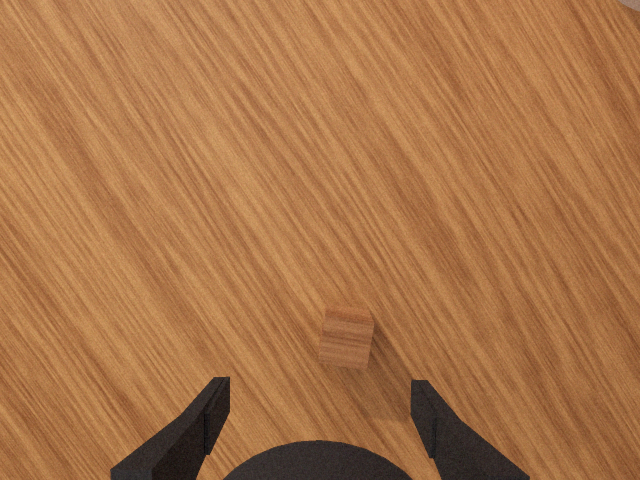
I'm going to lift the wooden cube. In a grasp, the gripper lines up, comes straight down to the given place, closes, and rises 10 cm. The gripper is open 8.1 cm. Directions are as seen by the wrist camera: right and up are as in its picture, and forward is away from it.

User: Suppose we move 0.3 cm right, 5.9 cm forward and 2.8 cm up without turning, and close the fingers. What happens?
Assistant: It's held firmly, and lifts cleanly.

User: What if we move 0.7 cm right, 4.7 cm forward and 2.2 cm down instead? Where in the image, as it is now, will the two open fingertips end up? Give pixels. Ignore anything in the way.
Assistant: (262, 399) and (403, 401)

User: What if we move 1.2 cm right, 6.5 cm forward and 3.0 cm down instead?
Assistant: (273, 398) and (403, 400)

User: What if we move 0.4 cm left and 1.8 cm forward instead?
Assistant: (231, 378) and (394, 381)

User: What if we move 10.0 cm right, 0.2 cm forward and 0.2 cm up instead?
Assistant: (450, 386) and (629, 389)
